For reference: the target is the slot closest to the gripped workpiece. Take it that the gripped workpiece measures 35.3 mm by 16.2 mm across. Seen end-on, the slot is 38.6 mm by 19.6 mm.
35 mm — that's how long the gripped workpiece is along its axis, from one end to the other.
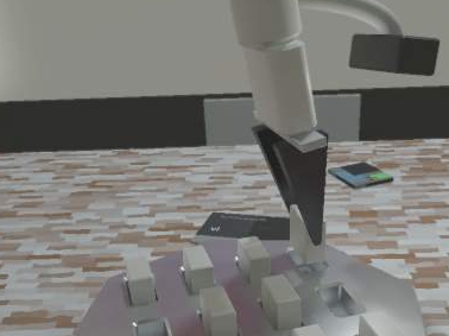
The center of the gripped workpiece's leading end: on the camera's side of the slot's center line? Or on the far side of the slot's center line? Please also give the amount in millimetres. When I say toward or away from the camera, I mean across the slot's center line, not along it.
1.7 mm to the camera's side
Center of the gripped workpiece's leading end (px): (306,253)
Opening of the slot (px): (306,258)
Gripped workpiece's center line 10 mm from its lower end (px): (307,241)
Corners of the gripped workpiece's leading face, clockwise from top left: (290,245), (307,242), (323,261), (306,264)
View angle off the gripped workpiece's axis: 61°
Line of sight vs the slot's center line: 61°
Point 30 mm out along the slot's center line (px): (307,223)
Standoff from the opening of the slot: 5.5 mm
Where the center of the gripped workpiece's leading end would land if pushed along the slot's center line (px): (306,259)
